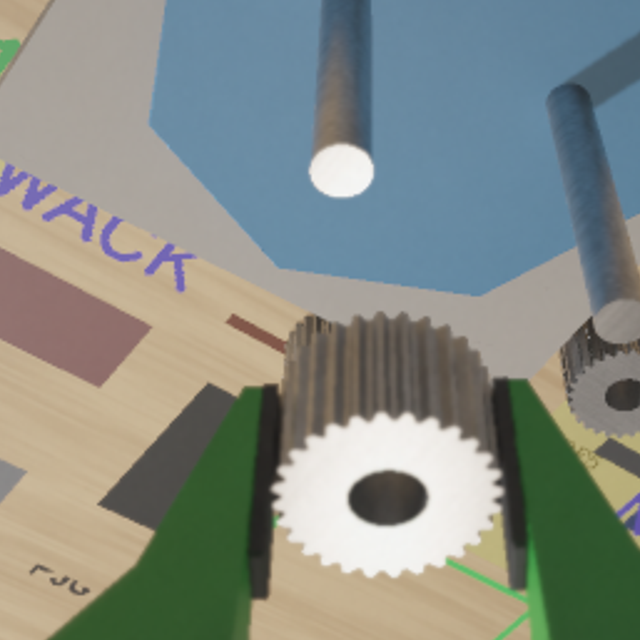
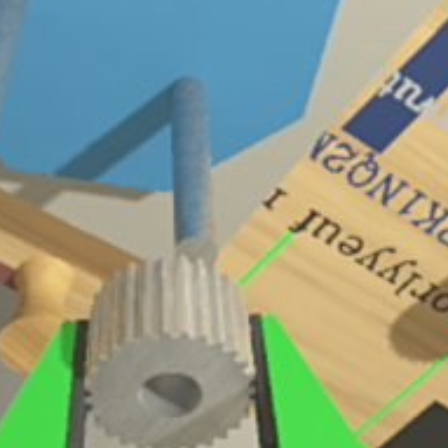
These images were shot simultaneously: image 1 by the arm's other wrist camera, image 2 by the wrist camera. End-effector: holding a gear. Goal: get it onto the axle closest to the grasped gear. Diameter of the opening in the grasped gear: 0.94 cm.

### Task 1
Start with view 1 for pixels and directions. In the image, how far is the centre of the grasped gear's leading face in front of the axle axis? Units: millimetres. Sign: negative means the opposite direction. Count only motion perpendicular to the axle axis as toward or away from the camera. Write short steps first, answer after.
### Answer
View 1: leading end at (386,392), axle at (341,171)
View 2: leading end at (169,315), axle at (196,253)
Let g be the gap along the axis, d the offset away from view 1's camera, and s the offset to the right in view 1
s ≈ 5.8 mm
In view 1 it looks 26.3 mm out along the axis: 0.58 g + 0.81 d - 0.02 s = 26.3
In view 2 it looks 9.5 mm out along the axis: 0.66 g - 0.75 d - 0.05 s = 9.5
Solving: g = 28.6 mm, d = 12.1 mm
=> -12.1
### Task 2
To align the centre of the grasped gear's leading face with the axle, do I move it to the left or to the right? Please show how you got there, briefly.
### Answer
Leading end at (386,392), axle at (341,171)
Gap along the axis ≈ 28.7 mm
Pushed straight on, it lands at (383,241)
Its miss has a component of 41.9 px to the right
Scale that way ≈ 7.26 px/mm
Offset = 41.9 / 7.26 = 5.8 mm
=> left
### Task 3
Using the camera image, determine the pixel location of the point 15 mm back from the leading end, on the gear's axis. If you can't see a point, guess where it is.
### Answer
(387,491)
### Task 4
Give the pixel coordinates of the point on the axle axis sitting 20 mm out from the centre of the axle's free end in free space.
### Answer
(339,267)
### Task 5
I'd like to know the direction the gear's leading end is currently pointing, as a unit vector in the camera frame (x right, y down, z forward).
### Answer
[-0.04, -0.47, 0.88]
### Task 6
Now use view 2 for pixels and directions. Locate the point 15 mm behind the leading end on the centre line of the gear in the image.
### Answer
(170,389)
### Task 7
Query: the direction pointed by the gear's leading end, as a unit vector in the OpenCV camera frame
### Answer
[-0.04, -0.47, 0.88]
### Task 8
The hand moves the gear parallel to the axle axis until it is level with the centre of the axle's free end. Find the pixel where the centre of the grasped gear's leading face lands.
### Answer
(167,203)
